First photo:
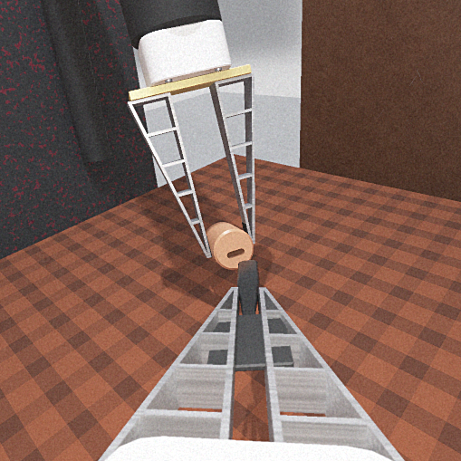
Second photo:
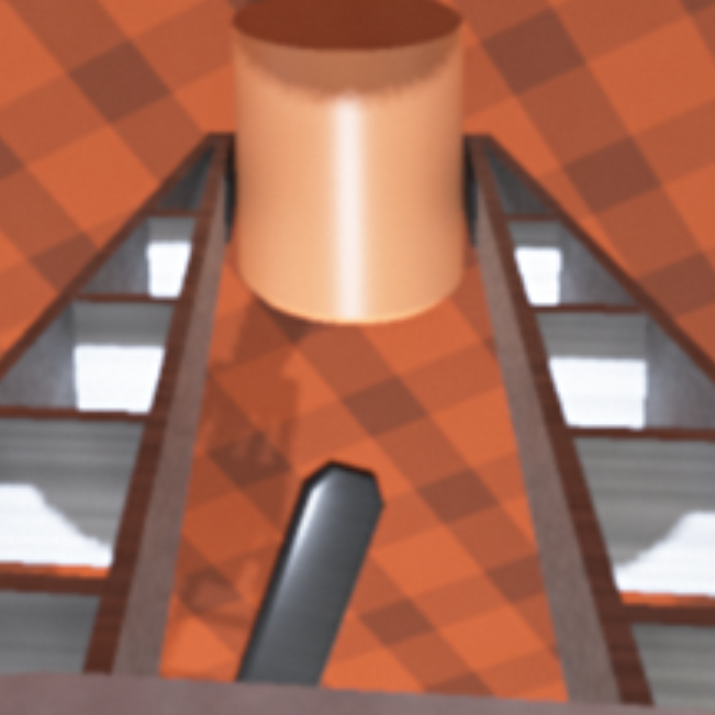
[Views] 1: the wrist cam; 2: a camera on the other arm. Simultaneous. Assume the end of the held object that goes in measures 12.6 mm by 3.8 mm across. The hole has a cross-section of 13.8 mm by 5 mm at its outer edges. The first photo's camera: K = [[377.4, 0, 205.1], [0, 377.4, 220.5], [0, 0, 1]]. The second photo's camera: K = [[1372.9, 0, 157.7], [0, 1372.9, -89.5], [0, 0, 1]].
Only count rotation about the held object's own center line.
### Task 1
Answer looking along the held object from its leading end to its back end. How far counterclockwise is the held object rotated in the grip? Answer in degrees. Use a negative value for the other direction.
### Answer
-5
